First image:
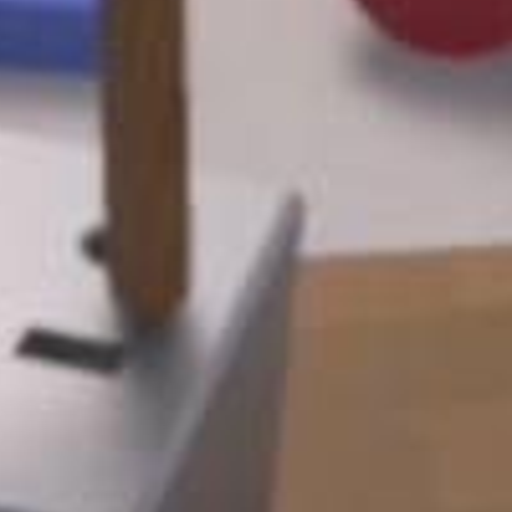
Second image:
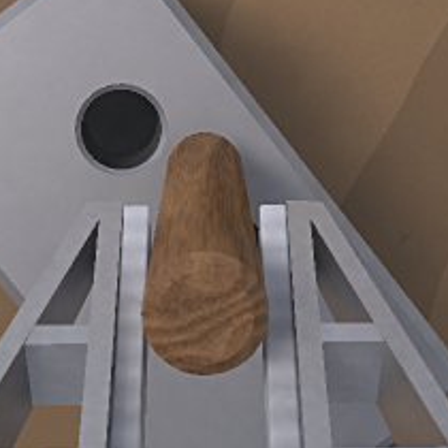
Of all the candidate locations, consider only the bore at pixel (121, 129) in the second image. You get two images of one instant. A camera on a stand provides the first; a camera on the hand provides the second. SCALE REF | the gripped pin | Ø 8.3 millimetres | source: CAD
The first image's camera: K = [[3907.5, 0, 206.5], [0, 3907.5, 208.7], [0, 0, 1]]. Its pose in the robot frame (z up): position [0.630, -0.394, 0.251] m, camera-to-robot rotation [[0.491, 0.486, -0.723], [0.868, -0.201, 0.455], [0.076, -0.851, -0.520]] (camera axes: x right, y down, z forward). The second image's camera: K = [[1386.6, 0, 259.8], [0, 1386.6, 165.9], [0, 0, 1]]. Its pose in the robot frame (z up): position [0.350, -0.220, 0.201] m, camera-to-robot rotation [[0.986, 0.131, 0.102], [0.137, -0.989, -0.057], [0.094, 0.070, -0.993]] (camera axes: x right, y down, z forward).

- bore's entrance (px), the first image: (128, 246)
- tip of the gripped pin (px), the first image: (149, 298)
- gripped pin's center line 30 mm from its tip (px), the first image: (141, 24)
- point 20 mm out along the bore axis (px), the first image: (142, 69)
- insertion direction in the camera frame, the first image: [-0.08, 0.85, 0.52]
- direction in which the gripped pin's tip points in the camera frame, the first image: [0.02, 0.85, 0.52]
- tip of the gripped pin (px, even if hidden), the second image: (204, 168)
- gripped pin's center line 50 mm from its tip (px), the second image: (205, 267)
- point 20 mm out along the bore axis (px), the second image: (120, 139)
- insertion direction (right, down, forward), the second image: [-0.09, -0.07, 0.99]
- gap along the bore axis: 0.4 mm
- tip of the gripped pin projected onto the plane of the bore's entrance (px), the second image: (204, 168)
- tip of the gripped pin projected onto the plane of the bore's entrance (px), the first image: (149, 301)

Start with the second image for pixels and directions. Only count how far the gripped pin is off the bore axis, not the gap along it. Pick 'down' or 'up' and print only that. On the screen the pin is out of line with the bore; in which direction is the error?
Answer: down

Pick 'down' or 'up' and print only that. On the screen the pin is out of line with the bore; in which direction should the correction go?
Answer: up

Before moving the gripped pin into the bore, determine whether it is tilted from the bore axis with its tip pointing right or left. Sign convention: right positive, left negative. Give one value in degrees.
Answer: 3

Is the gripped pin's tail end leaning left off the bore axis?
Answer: yes

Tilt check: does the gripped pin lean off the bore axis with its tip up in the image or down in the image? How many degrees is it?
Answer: up, 4 deg

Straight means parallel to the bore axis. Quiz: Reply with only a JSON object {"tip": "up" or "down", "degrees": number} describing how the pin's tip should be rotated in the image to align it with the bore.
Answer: {"tip": "down", "degrees": 4}

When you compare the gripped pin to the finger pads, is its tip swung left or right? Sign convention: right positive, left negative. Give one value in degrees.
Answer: 0

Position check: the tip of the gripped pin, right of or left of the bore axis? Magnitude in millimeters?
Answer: right, 9.1 mm

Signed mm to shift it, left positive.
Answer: 9.1 mm

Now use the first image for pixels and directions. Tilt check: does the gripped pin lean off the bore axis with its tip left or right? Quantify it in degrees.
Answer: right, 5 deg

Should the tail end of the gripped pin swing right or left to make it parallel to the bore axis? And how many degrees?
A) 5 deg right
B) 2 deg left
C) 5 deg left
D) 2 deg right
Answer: A
